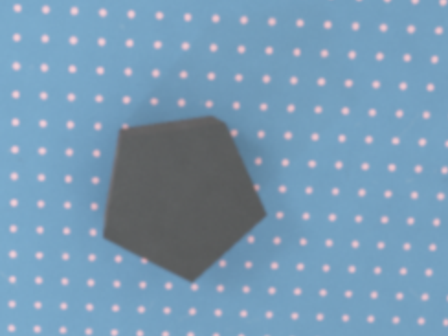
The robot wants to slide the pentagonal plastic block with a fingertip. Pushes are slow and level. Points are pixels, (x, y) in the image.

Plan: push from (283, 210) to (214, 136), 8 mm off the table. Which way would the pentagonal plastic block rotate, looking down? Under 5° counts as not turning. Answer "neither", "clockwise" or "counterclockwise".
counterclockwise
